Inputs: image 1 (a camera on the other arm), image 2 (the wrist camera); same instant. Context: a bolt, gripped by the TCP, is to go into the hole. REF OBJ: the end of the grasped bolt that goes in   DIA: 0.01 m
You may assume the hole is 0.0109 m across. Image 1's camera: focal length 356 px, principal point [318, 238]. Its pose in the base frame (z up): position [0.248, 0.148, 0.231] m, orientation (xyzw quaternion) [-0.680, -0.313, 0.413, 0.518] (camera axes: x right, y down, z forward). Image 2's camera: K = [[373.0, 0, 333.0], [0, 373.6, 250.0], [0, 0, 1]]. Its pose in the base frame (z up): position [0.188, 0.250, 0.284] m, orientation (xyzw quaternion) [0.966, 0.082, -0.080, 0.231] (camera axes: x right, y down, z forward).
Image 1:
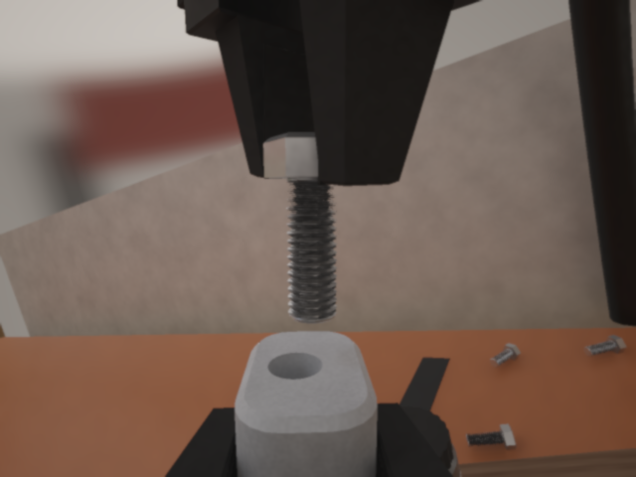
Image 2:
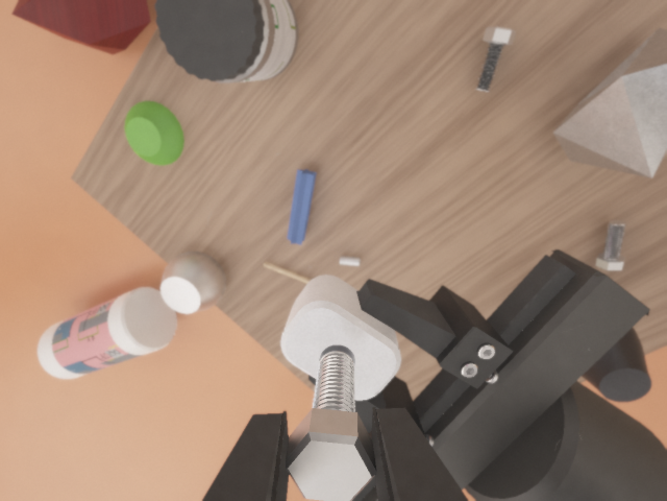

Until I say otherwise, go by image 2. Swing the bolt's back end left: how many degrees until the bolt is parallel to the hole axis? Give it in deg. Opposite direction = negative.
0

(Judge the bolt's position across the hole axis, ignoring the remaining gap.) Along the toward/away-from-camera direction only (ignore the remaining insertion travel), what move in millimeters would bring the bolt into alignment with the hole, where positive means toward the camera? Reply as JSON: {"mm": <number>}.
{"mm": -4.3}

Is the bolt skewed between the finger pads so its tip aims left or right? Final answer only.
Right
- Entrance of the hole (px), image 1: [295, 364]
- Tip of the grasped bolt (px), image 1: [312, 315]
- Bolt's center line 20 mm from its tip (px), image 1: [311, 216]
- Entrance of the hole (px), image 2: [337, 360]
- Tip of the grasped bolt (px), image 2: [336, 365]
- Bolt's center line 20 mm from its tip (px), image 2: [333, 416]
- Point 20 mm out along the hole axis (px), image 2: [334, 404]
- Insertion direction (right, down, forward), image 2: [0.05, -0.27, 0.96]
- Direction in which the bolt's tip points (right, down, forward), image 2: [0.05, -0.27, 0.96]
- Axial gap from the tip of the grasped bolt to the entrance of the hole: 0.94 cm
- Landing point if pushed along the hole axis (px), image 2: [337, 348]
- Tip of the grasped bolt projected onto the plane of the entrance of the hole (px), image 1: [313, 358]
